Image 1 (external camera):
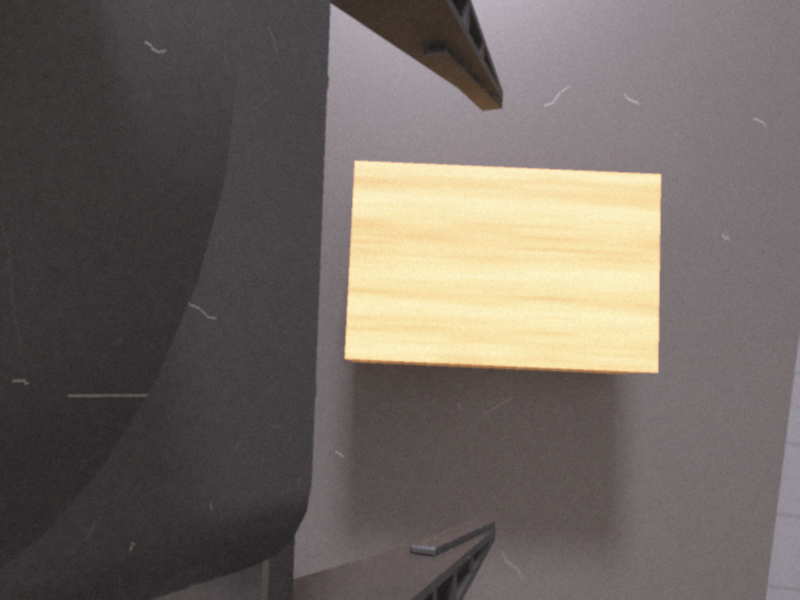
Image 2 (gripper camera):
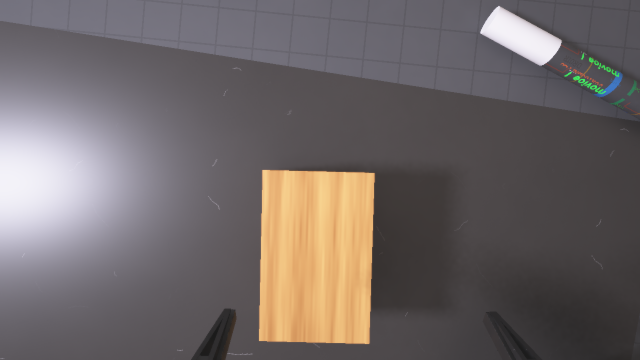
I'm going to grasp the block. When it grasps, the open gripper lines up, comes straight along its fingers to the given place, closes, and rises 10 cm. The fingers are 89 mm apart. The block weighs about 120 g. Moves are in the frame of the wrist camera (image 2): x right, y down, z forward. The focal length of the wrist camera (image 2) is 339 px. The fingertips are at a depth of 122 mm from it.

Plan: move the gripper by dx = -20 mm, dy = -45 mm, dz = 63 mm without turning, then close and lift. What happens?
It's held firmly, and lifts cleanly.

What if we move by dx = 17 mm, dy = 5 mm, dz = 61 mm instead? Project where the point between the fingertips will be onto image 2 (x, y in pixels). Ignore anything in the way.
(378, 279)

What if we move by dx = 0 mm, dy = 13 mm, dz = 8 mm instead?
(357, 340)
